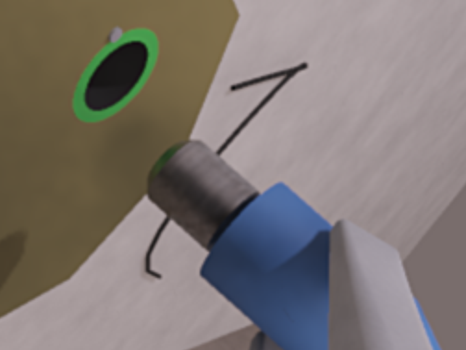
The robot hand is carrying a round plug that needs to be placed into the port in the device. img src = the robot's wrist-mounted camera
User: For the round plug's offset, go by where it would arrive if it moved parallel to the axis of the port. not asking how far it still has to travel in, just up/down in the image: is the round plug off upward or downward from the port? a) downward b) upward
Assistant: a
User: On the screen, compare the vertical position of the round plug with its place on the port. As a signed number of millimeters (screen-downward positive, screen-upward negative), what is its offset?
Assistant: +4.4 mm
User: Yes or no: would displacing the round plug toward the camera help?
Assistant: Yes
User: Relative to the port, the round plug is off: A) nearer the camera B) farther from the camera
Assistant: B
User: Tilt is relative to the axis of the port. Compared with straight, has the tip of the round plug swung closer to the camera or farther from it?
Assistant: closer
